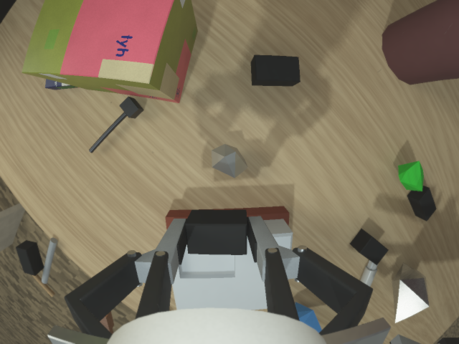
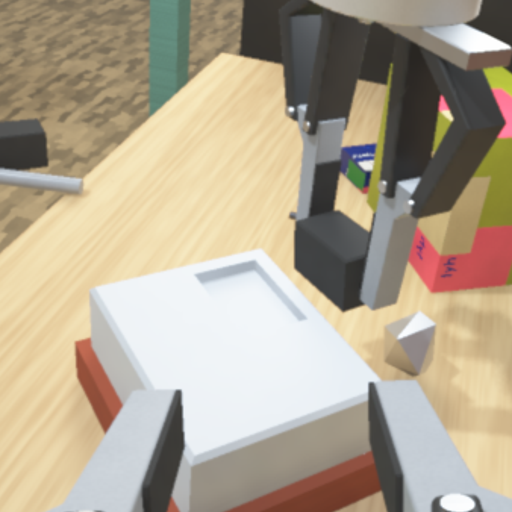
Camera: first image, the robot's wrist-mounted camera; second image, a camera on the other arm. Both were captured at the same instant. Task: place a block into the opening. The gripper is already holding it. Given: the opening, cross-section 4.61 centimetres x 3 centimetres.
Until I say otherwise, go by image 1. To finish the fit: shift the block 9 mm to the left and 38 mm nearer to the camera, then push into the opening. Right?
Not yet. That move goes the wrong way. Tilt the block's rear end 5° to the right and 3° nearer to the camera, pivoting on its leading end. Shift the block 9 mm to the left and 38 mm further from the camera. Then push it straight in.
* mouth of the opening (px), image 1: (206, 263)
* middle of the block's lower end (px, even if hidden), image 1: (219, 223)
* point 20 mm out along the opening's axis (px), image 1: (204, 277)
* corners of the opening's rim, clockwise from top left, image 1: (175, 247), (234, 246), (235, 277), (180, 278)
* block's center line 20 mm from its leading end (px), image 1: (216, 236)
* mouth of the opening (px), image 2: (249, 295)
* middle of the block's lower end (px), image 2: (339, 284)
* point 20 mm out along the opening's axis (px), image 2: (252, 256)
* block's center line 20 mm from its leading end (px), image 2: (341, 243)
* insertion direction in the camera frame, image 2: [-0.12, 0.84, 0.53]
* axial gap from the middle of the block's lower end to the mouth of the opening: 4 mm
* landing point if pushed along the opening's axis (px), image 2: (338, 291)
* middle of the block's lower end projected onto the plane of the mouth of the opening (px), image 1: (219, 221)
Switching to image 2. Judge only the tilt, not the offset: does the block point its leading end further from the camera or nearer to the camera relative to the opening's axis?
nearer
